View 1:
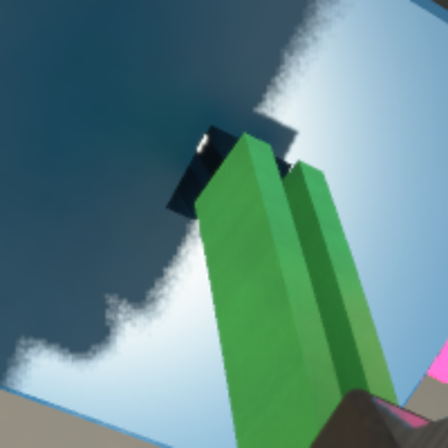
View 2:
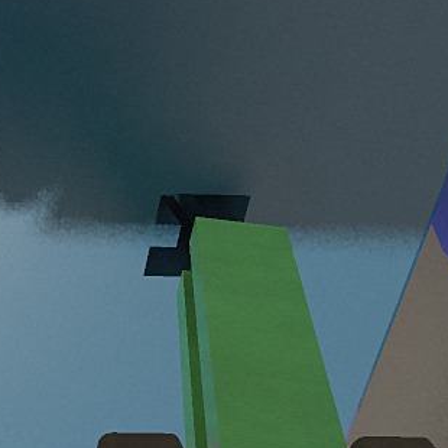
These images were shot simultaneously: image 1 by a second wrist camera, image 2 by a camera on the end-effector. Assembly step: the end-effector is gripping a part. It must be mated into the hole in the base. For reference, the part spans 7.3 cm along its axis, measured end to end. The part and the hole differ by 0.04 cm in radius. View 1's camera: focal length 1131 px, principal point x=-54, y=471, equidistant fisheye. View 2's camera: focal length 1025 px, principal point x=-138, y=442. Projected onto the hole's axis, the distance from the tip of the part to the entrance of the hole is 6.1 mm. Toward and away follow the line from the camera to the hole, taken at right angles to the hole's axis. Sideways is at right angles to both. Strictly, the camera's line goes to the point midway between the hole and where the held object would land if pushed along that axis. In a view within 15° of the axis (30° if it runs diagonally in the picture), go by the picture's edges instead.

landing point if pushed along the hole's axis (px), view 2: x=215, y=242
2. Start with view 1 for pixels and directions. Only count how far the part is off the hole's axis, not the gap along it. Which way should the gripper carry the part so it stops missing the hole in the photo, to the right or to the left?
It should carry it to the left.
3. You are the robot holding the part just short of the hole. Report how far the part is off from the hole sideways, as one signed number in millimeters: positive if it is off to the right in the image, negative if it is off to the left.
+1.8 mm
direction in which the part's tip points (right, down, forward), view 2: [0.21, -0.57, 0.79]
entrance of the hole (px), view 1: x=229, y=185
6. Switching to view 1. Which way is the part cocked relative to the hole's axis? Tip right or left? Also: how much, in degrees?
right, 5°
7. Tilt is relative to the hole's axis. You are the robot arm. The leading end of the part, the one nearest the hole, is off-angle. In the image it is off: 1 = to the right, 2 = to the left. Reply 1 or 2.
1
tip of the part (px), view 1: x=258, y=187
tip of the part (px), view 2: x=229, y=262
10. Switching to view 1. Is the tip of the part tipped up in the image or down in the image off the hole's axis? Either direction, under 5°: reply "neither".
up
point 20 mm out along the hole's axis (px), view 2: x=245, y=307
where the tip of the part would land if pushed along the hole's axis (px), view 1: x=245, y=168
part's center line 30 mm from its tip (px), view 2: x=248, y=382
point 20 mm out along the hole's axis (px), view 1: x=274, y=254
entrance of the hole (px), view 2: x=195, y=236
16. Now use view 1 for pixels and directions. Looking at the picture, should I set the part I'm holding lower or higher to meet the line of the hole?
lower
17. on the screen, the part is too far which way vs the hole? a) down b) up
b
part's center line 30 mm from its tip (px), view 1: x=303, y=361
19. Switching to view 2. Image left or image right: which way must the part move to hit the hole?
Image left
